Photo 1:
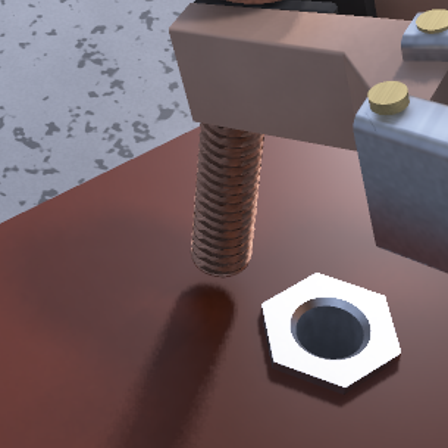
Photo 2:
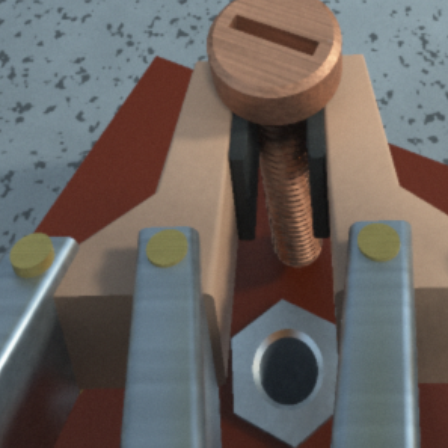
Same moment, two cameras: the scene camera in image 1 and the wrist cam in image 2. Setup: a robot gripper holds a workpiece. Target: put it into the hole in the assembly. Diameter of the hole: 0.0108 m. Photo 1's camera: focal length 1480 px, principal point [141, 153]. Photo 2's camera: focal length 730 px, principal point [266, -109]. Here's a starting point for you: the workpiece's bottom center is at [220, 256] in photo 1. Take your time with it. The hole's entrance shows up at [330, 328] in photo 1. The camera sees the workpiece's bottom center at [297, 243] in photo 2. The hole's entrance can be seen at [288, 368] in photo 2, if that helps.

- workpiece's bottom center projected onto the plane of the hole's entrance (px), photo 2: [298, 249]
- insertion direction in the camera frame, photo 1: [-0.02, 0.72, 0.70]
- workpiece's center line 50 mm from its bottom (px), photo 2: [281, 103]
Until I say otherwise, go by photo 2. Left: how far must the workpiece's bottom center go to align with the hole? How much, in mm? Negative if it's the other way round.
5.2
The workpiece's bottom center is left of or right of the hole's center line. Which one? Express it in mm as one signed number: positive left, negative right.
-5.2
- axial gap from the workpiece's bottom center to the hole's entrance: 2.9 mm
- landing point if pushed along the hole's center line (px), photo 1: [219, 268]
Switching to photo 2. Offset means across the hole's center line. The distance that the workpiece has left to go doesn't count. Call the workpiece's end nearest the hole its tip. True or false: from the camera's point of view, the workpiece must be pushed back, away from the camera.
False
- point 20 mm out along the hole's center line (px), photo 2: [280, 328]
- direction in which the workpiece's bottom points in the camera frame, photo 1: [-0.02, 0.72, 0.70]
